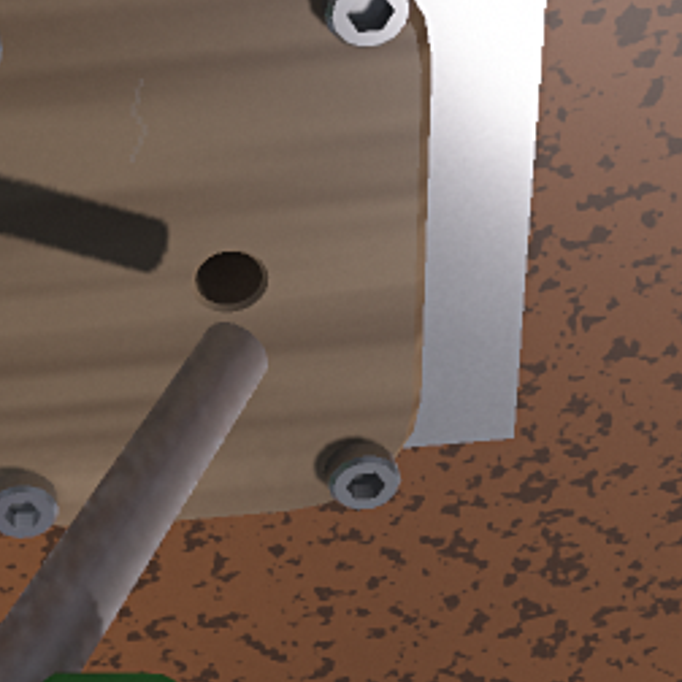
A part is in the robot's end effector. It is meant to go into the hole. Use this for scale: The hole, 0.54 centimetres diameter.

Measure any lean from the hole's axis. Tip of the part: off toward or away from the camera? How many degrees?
Away, 10°

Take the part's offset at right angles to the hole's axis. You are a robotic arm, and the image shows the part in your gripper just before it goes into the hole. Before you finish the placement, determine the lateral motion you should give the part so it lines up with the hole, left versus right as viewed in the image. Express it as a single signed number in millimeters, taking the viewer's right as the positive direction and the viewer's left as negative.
+1.0 mm

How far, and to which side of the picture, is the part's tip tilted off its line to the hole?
32° to the right
